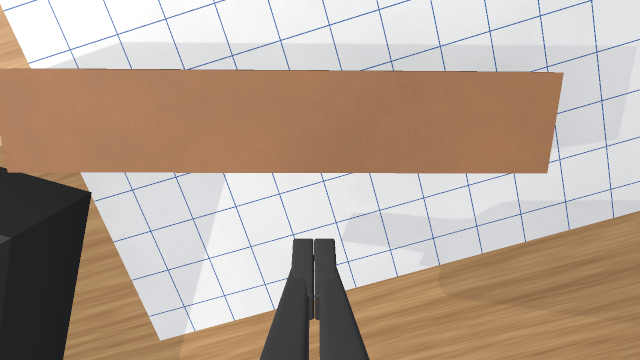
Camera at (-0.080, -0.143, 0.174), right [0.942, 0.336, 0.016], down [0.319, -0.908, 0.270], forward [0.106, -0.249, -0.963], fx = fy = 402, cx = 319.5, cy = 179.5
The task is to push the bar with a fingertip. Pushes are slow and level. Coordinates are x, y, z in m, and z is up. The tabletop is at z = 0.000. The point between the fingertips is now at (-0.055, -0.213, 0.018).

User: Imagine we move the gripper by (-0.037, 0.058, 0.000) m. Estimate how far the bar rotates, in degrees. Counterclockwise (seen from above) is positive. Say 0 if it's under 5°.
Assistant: 0
